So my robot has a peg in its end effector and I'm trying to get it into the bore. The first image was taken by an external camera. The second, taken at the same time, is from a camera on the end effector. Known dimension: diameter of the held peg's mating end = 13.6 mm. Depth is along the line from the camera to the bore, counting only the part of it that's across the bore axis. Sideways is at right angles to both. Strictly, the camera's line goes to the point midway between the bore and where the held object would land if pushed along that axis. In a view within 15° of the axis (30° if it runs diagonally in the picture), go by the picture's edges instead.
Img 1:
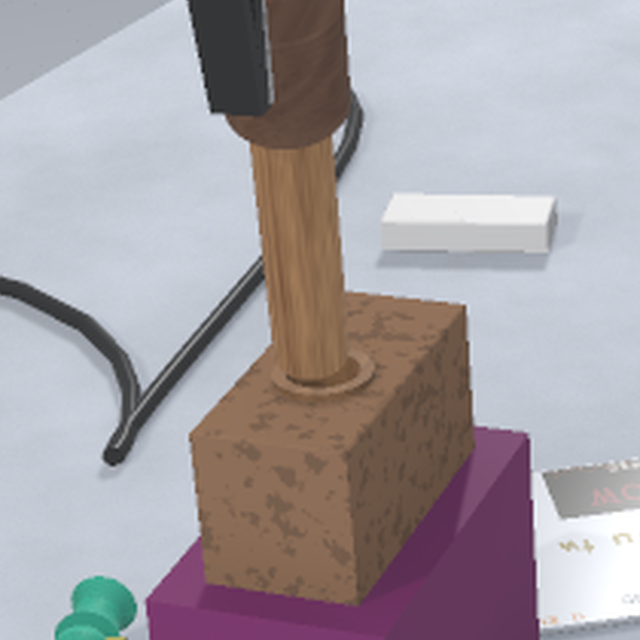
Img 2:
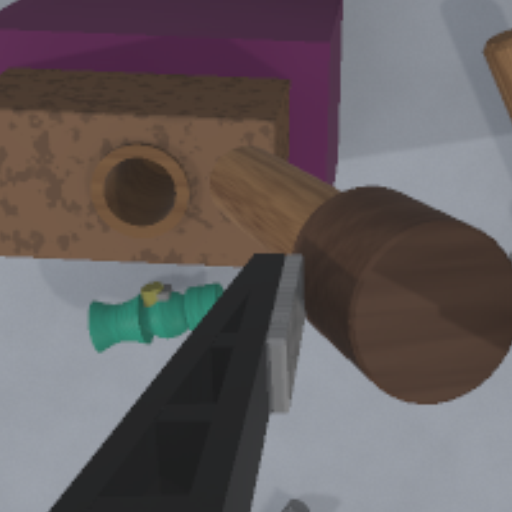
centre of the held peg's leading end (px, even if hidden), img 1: [312, 356]
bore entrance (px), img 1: [323, 370]
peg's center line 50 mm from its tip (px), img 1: [293, 163]
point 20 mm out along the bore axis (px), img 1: [314, 274]
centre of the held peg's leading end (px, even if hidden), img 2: [244, 181]
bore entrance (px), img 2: [139, 192]
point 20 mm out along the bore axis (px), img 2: [115, 230]
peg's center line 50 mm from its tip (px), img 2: [331, 241]
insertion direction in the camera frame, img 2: [0.03, -0.27, 0.96]
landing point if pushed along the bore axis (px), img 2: [254, 155]
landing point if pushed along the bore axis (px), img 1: [318, 431]
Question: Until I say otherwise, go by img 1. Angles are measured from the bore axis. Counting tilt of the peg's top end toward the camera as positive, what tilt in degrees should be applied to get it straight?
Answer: -24°
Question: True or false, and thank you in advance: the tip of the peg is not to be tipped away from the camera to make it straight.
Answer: True
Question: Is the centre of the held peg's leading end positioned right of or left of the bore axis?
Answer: left
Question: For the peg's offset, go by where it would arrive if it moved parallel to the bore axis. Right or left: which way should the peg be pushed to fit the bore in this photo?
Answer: It should be pushed to the right.
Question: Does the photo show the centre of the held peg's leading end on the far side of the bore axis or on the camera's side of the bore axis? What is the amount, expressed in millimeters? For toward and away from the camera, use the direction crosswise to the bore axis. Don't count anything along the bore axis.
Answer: camera's side, 23.9 mm
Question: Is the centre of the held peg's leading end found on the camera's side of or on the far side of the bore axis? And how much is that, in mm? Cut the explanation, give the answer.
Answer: camera's side, 23.9 mm
